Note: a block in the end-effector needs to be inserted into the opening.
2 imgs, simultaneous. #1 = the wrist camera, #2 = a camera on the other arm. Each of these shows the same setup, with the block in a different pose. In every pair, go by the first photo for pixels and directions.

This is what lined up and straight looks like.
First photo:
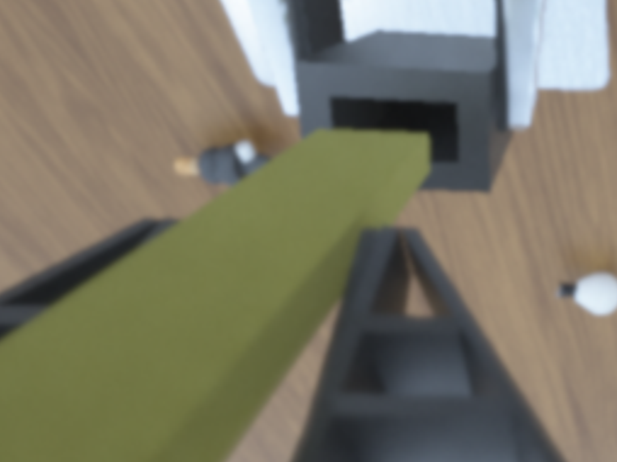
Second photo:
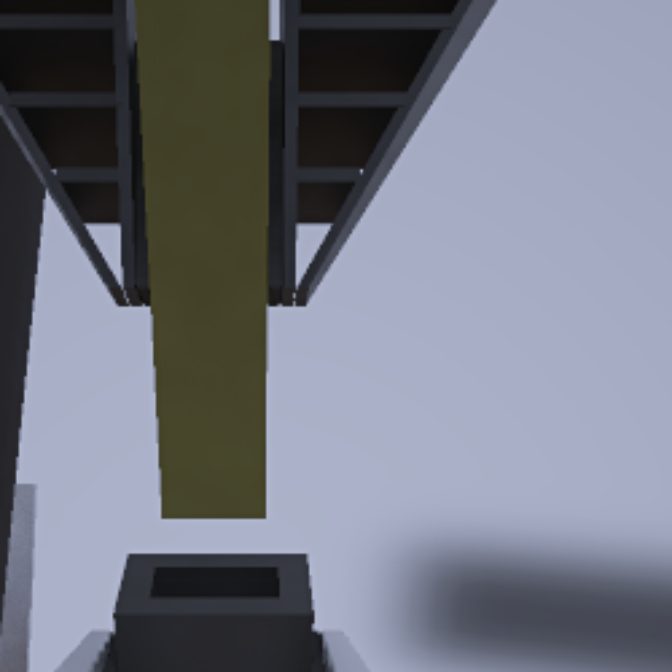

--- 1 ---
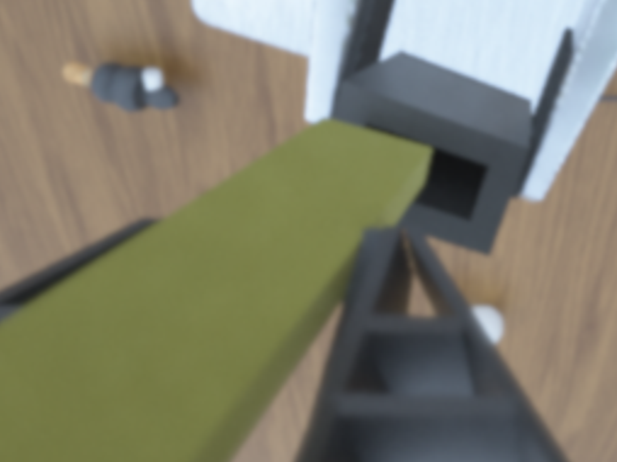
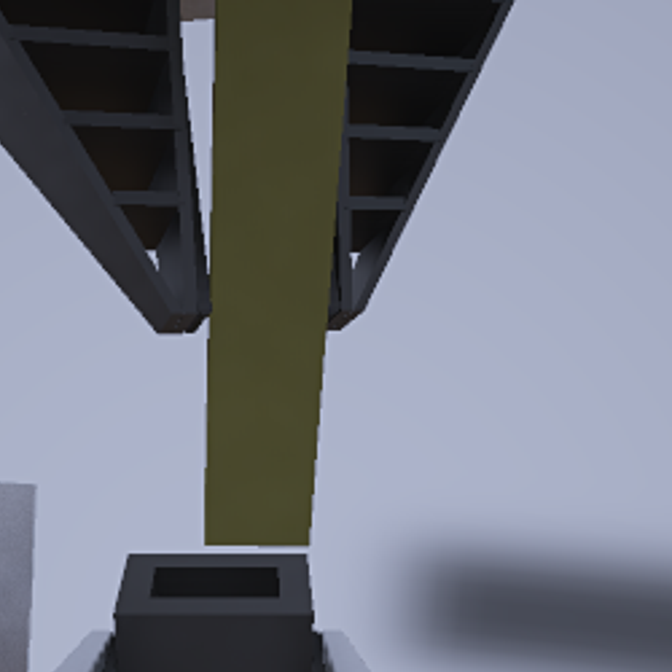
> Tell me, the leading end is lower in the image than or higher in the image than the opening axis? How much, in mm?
higher, 5.9 mm

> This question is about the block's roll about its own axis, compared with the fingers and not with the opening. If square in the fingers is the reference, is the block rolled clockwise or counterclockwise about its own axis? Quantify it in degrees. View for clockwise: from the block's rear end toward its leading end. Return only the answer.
clockwise, 14.5 degrees

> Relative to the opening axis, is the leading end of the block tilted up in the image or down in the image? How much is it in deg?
up, 1.8 degrees

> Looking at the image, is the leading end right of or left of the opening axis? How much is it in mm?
left, 4.0 mm

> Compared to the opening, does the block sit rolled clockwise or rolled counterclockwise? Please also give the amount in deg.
counterclockwise, 4.3 degrees

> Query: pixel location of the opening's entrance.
[420, 173]

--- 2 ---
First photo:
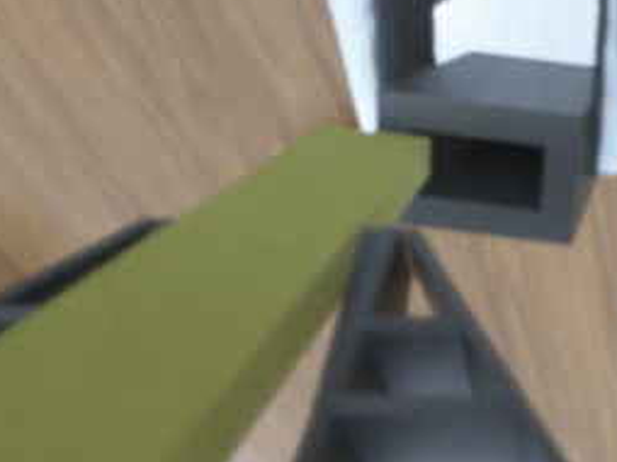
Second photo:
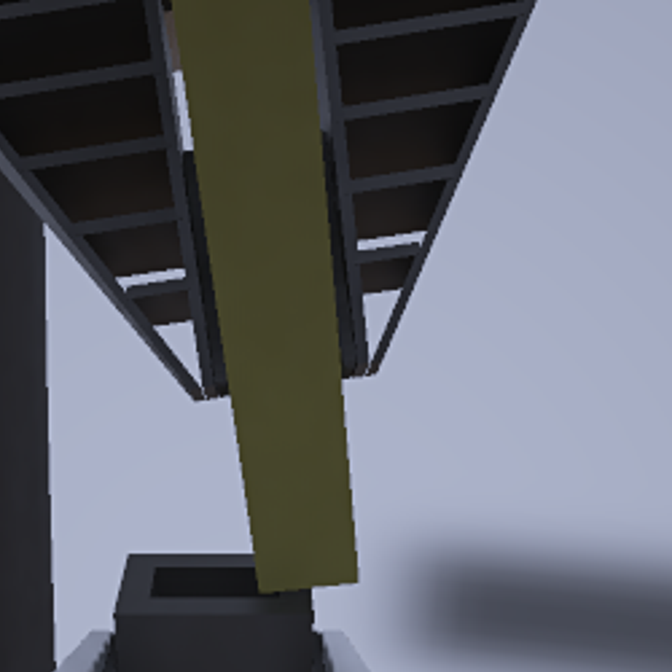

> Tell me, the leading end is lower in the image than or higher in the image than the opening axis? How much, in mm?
higher, 2.9 mm

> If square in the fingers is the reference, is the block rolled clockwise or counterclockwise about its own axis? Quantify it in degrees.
clockwise, 4.8 degrees

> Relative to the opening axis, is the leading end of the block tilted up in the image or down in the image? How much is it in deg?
up, 0.9 degrees

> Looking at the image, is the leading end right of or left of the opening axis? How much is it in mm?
left, 13.5 mm

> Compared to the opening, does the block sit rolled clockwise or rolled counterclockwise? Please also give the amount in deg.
clockwise, 2.1 degrees

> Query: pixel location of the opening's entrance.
[476, 170]
